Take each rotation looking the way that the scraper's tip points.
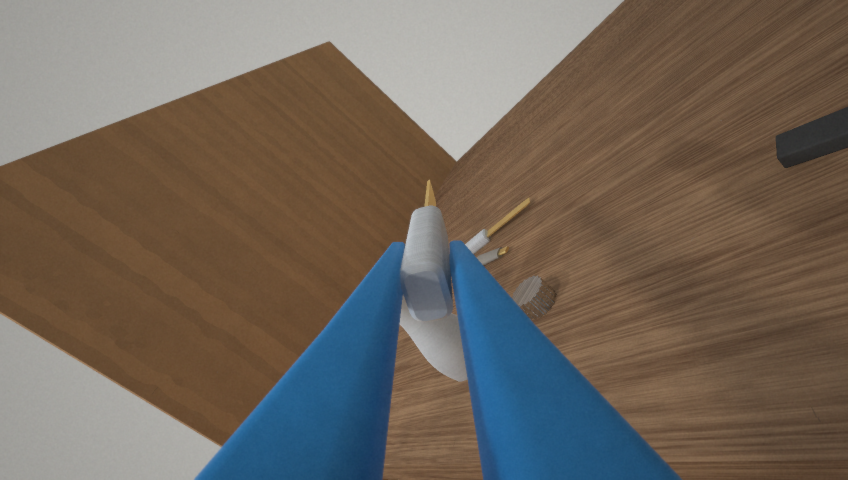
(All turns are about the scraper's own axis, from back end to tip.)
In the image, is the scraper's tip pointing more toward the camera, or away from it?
Away
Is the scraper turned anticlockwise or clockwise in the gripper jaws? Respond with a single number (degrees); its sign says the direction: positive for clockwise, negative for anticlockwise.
-14
